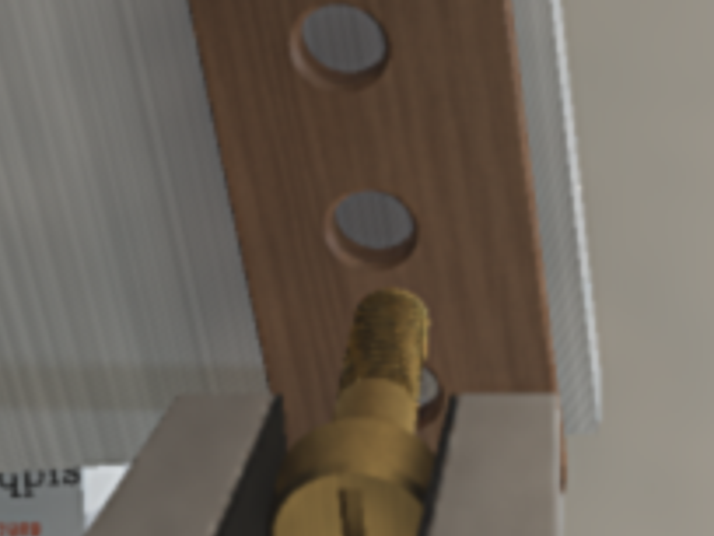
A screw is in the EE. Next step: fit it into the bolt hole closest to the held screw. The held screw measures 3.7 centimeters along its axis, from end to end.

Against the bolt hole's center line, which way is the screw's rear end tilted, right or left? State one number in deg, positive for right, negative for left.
2
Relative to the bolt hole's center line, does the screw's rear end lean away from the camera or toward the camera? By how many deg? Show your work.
Tip at (391, 318)
30 mm back along its center line: (362, 488)
If it were straight, that would be at (349, 496)
The difference has a component of 10.5 px toward the camera
At about 8.96 px/mm, that's 10.5 / 8.96 = 1.2 mm
Its rear end leans asin(1.2 / 30) = 2° that way, so its tip points away from the camera
So: Toward, 2°
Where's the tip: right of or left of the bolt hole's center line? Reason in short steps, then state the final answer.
Tip at (391, 318), bolt hole at (371, 230)
Gap along the axis ≈ 19.5 mm
Pushed straight in, it lands at (412, 228)
Its miss has a component of 39.6 px right
Scale that way ≈ 8.78 px/mm
Offset = 39.6 / 8.78 = 4.5 mm
So: Right
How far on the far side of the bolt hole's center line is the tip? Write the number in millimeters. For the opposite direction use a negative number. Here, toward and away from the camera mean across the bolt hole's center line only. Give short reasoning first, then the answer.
Tip at (391, 318), bolt hole at (371, 230)
Gap along the axis ≈ 19.5 mm
Pushed straight in, it lands at (412, 228)
Its miss has a component of 12.0 px toward the camera
Scale that way ≈ 7.56 px/mm
Offset = 12.0 / 7.56 = 1.6 mm
So: -1.6
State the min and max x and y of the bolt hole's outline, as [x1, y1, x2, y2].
[329, 194, 412, 266]
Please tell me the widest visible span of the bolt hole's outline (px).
83 px
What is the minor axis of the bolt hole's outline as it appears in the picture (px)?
71 px
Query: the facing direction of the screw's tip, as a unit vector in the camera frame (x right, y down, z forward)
[-0.05, -0.43, 0.90]
